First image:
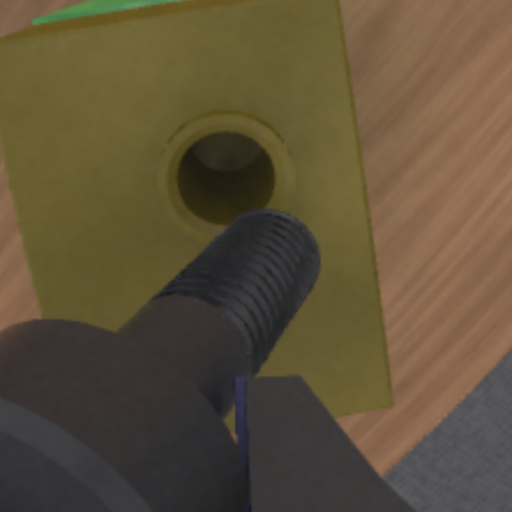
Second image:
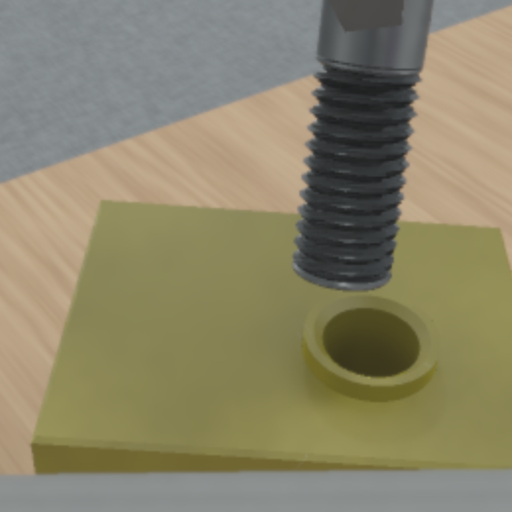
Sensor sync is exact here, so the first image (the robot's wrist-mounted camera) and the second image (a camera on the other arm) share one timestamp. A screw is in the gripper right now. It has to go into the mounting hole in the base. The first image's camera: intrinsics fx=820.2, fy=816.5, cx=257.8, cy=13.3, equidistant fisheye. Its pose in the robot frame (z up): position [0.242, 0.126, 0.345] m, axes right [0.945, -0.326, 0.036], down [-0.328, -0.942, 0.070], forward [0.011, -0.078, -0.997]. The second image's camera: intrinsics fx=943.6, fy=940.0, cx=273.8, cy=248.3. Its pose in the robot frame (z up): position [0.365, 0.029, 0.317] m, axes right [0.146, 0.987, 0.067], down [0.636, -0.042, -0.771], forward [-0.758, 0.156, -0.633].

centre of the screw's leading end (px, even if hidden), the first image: [272, 255]
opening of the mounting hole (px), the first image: [226, 181]
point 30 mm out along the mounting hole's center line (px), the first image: [225, 227]
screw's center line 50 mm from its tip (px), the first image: [162, 384]
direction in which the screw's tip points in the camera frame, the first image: [0.31, -0.09, 0.95]
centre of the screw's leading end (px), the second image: [341, 273]
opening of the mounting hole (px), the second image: [372, 334]
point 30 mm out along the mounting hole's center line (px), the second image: [392, 225]
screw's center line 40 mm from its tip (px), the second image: [368, 67]
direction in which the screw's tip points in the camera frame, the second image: [-0.10, 0.94, 0.33]
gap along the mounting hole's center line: 0.023 m
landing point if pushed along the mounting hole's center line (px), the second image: [328, 355]
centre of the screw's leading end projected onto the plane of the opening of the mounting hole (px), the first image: [266, 218]
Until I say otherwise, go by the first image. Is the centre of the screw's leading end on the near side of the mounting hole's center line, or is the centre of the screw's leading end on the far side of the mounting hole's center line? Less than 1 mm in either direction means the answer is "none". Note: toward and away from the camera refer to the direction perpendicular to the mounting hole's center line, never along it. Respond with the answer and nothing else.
far side
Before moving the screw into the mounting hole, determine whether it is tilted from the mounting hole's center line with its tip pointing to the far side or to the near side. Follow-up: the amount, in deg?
0°
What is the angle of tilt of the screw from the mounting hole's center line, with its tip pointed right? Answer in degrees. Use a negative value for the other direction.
20
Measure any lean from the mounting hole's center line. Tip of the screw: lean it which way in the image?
Left
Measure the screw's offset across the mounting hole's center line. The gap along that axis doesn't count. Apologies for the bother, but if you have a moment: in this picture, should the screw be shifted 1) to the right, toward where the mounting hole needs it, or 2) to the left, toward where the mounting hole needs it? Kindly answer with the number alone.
2
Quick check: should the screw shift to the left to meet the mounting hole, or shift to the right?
It should shift to the left.
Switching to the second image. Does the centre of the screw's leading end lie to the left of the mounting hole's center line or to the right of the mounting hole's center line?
left
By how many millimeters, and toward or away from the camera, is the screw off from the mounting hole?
9 mm toward the camera.
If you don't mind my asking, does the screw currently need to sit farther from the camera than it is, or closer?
farther
